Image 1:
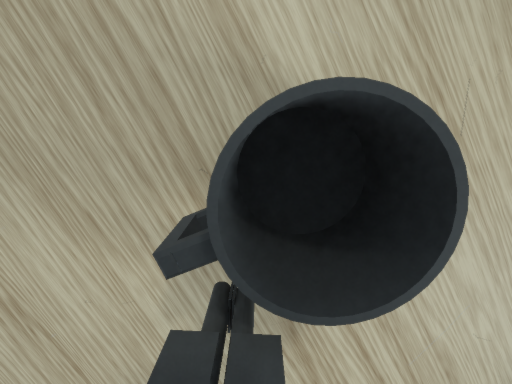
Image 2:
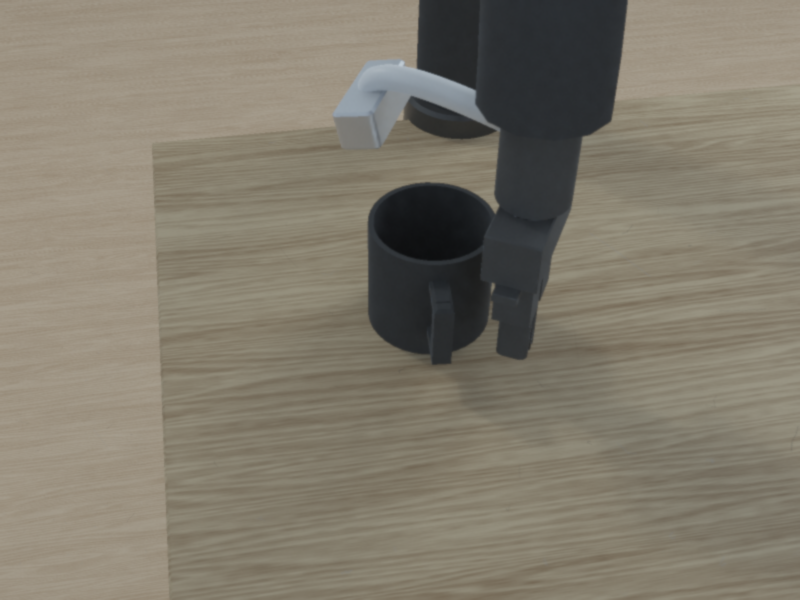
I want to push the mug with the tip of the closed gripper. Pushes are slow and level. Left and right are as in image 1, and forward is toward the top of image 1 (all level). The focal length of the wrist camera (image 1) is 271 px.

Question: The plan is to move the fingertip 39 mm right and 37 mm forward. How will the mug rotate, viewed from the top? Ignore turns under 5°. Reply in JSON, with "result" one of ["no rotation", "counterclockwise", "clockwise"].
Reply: {"result": "counterclockwise"}

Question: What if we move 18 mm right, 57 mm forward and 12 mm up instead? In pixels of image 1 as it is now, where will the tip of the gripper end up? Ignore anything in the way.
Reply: (267, 206)

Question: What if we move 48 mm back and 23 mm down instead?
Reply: (238, 337)

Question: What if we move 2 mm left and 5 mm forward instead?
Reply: (229, 289)
